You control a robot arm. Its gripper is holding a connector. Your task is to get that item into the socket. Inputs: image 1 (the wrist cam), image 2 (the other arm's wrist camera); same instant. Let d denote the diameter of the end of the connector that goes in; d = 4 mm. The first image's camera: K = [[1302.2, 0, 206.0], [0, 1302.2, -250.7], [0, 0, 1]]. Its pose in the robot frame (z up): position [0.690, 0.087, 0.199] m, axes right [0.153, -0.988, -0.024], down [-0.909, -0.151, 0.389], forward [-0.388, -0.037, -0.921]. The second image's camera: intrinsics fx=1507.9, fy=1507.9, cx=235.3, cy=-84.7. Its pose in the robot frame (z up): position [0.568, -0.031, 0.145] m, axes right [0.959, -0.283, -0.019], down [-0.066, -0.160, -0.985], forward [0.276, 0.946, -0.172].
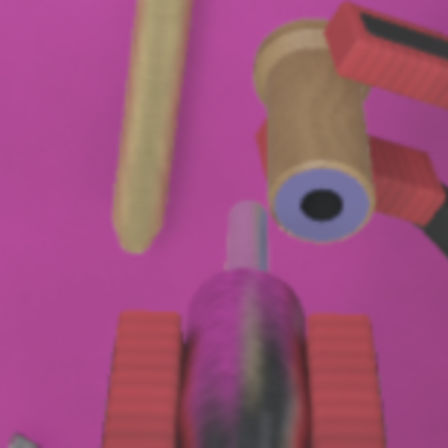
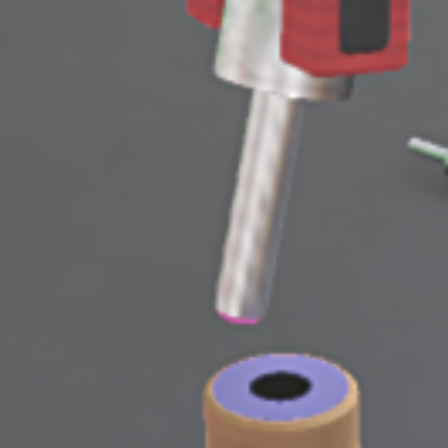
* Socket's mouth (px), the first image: [321, 205]
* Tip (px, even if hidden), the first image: [248, 215]
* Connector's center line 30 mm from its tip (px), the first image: [243, 414]
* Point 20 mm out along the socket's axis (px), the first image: [333, 368]
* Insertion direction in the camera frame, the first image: [0.03, -0.40, 0.91]
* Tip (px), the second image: [238, 317]
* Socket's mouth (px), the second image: [280, 386]
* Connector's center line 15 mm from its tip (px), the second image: [274, 122]
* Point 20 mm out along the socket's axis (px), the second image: [271, 114]
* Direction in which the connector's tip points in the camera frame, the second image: [-0.18, 0.98, 0.05]
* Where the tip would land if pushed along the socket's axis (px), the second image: [239, 343]
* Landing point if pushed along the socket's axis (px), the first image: [248, 200]
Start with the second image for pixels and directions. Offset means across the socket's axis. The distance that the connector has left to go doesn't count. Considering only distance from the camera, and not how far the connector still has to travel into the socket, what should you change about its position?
Move it closer to the camera
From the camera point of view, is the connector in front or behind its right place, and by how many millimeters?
Behind, 7.0 mm
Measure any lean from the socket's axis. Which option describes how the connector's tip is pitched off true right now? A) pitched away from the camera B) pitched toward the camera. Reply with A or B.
B
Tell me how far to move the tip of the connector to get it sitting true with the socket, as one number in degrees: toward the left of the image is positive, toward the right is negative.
-13°
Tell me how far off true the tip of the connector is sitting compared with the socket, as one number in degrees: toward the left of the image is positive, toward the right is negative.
13°
